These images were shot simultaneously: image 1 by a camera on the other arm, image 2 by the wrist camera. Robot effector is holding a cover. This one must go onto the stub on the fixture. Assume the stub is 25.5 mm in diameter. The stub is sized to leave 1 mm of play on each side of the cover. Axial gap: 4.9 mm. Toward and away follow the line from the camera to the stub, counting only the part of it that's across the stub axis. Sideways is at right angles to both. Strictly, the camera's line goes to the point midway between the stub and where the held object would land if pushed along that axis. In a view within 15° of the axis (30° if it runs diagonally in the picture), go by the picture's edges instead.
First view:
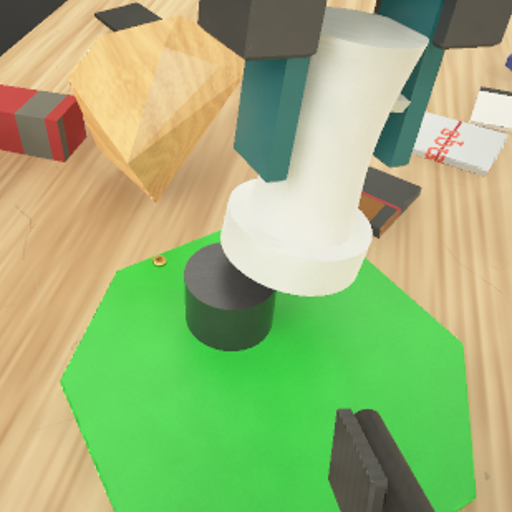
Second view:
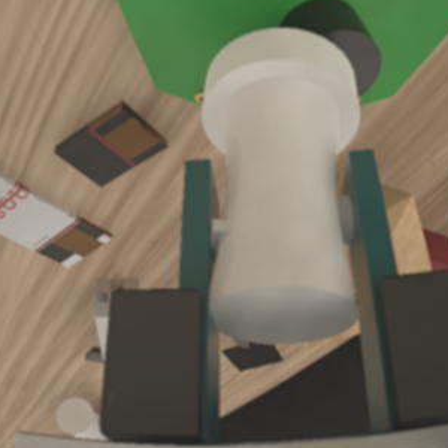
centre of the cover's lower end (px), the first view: (288, 249)
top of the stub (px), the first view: (230, 273)
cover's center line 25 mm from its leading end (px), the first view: (313, 170)
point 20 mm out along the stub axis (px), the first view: (232, 218)
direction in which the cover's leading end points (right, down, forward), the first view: [-0.12, 0.82, 0.56]
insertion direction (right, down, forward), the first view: [0.06, 0.76, 0.65]
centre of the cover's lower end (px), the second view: (280, 88)
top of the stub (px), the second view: (336, 71)
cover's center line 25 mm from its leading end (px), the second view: (281, 165)
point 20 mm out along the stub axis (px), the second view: (360, 121)
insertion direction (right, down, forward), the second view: [-0.17, -0.67, 0.73]
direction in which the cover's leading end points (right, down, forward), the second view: [0.03, -0.72, 0.70]
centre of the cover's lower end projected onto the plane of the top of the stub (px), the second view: (276, 76)
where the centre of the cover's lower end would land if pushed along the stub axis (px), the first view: (286, 261)
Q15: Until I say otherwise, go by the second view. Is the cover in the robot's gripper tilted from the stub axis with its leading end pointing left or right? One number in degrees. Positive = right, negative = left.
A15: 12
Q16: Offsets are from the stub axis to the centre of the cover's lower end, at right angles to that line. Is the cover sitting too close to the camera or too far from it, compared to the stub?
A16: Too close
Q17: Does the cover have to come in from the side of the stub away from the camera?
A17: No
